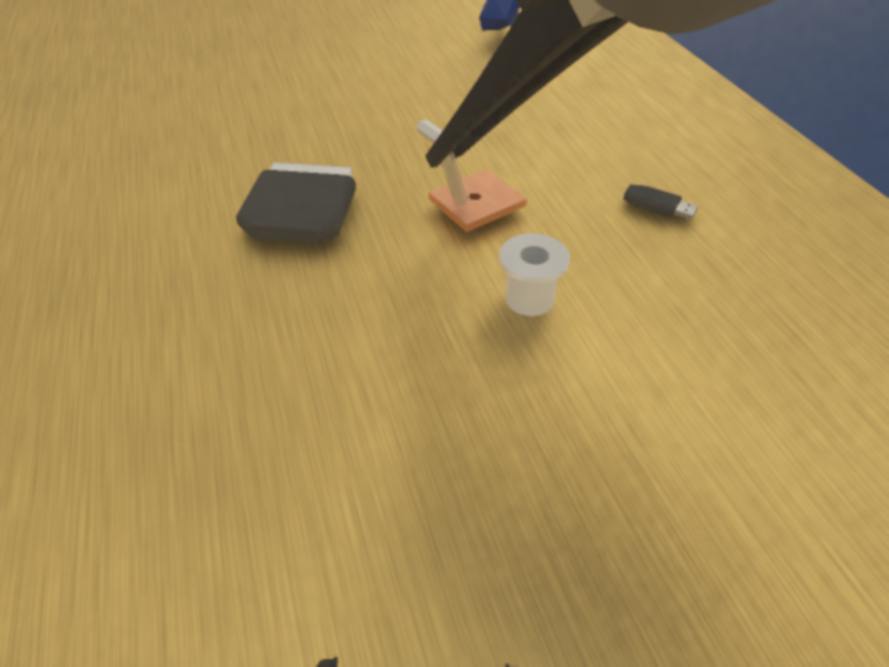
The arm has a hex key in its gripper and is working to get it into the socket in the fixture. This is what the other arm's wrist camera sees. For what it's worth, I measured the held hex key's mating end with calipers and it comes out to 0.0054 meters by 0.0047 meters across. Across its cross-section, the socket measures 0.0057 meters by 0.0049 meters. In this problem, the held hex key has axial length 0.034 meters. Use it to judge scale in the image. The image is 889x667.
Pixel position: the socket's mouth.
(474, 196)
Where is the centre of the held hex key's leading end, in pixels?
(461, 202)
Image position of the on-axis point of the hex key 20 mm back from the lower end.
(448, 163)
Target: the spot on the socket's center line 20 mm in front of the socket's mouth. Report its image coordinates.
(476, 150)
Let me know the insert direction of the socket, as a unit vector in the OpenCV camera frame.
[0.00, 0.71, 0.70]
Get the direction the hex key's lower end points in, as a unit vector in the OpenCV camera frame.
[0.24, 0.55, 0.80]
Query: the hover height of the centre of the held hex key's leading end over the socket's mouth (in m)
0.003 m
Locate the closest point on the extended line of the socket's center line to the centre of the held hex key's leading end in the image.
(475, 190)
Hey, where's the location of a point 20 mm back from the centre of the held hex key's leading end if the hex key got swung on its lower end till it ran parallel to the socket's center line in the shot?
(462, 155)
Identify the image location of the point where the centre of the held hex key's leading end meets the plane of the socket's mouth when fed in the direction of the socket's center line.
(461, 208)
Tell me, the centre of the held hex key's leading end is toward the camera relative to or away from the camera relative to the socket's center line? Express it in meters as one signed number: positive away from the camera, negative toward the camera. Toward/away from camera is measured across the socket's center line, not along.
-0.008
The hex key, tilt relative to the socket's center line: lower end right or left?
Right
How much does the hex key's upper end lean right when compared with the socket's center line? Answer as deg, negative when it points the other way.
-13.3
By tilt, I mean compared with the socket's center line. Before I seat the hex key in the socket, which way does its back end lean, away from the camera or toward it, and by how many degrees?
Toward the camera, by 11.1 degrees.
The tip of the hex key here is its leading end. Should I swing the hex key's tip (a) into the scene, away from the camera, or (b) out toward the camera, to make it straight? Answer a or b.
b
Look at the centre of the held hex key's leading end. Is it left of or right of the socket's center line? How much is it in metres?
Left, 0.005 m
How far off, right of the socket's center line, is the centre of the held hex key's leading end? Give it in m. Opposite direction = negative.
-0.005
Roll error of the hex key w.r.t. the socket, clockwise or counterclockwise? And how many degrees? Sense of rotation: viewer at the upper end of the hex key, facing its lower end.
Hard to tell from this view: probably between 7.0° clockwise and 34.0° counterclockwise. A closer look or another angle would help.
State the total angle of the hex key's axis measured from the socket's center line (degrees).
17.3°
